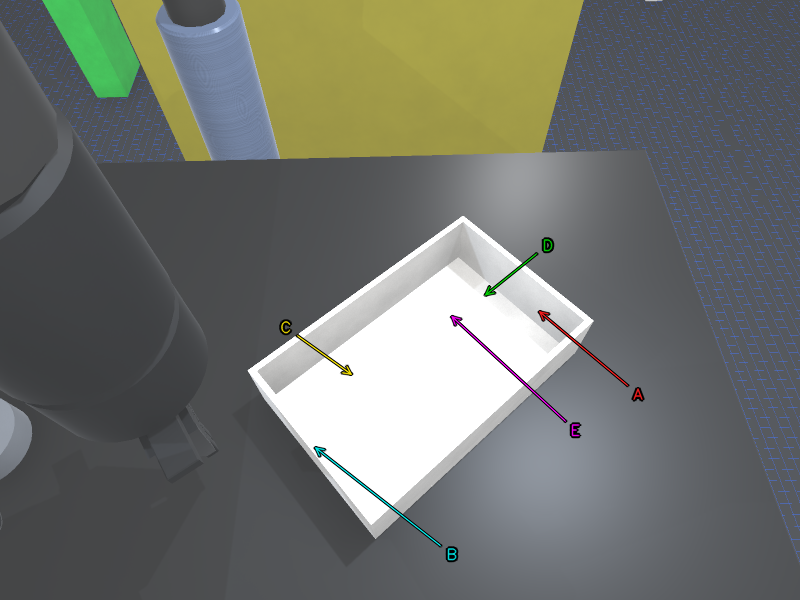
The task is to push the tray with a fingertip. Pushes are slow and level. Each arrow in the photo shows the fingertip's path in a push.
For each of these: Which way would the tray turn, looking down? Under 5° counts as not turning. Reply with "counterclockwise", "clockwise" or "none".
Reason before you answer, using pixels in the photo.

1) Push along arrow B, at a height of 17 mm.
Center of mass: (423, 365)
Path: (440, 545) to (315, 447)
Looking along the push, its line passes 85 mm left of the center of mass.
Pushing on the left turns it clockwise.
Answer: clockwise
